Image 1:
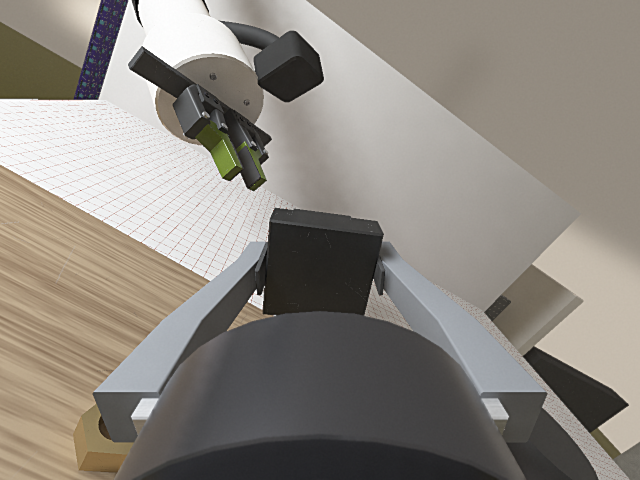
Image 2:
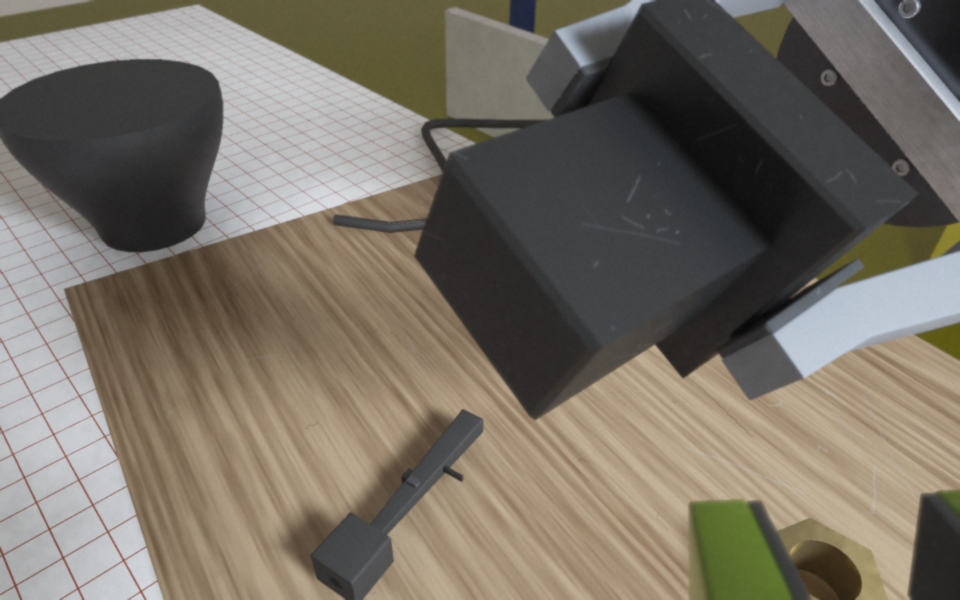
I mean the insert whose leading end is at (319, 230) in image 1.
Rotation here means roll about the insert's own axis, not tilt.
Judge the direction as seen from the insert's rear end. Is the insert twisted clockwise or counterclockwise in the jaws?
clockwise

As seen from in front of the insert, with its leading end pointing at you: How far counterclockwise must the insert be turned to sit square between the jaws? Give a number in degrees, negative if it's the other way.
-7.8

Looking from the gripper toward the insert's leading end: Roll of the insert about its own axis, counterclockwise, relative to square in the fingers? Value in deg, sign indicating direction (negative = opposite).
-7.8

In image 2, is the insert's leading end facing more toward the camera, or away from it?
toward
